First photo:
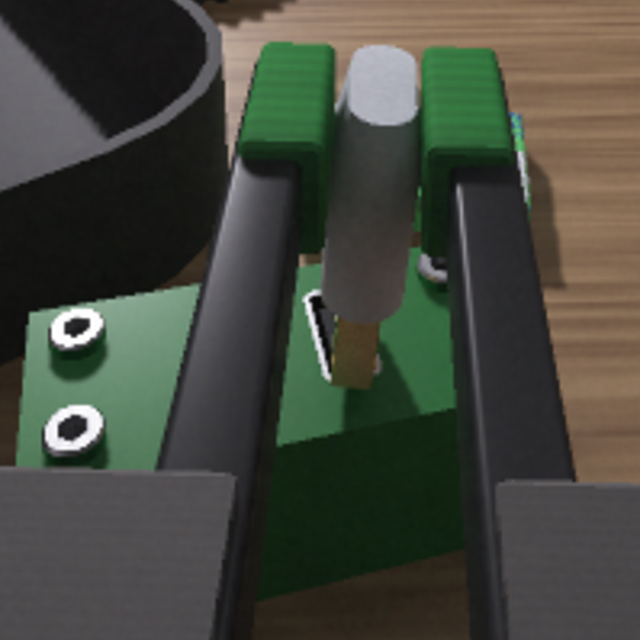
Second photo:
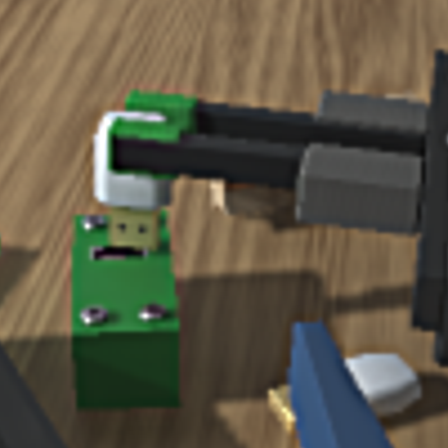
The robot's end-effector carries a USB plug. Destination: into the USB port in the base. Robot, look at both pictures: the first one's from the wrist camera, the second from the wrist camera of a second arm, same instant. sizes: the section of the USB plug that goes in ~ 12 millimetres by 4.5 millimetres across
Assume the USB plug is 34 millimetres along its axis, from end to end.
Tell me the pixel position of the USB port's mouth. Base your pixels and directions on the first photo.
(341,331)

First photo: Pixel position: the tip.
(353,344)

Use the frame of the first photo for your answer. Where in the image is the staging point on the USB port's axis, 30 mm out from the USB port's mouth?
(342,106)

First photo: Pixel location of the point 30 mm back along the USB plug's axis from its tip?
(379,116)

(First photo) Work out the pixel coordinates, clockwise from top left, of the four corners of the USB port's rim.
(308,296), (351,288), (378,370), (330,380)

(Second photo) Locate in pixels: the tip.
(134,244)

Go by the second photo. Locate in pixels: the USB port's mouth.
(118,252)

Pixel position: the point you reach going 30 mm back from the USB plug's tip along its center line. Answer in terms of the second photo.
(134,132)

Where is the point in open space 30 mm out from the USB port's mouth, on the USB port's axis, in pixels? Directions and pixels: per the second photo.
(113,145)

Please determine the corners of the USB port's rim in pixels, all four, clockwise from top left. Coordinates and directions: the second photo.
(93,248), (144,245), (144,256), (93,259)

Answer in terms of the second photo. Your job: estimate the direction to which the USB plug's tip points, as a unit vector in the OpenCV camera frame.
[0.03, 0.86, 0.50]

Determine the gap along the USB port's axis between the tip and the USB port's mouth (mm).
2 mm

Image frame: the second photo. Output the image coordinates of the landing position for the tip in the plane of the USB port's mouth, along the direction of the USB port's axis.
(134,250)

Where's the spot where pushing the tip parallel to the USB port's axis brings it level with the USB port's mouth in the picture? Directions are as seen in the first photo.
(353,357)

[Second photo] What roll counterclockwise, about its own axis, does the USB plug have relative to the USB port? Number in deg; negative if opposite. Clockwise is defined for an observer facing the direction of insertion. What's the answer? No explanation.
-16

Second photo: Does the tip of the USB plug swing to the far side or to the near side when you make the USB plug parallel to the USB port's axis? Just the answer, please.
Far side

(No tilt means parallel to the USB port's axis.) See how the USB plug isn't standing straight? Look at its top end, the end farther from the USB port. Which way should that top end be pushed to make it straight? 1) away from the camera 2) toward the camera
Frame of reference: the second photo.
2

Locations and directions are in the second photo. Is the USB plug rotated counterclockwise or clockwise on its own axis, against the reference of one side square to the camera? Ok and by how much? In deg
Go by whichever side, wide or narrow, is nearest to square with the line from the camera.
Hard to tell from this view: probably between 25 degrees clockwise and 17 degrees counterclockwise. I'd look again from closer, or from another side.

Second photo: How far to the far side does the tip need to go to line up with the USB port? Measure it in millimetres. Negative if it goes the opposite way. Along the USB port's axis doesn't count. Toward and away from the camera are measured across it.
0

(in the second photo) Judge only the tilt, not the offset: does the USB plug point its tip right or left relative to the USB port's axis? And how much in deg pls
Left, 2 degrees

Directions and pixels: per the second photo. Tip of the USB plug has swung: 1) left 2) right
1

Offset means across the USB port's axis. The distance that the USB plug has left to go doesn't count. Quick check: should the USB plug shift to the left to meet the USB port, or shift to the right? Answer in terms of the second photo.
It should shift to the left.

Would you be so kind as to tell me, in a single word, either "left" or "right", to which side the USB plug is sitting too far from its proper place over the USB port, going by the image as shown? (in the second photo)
right
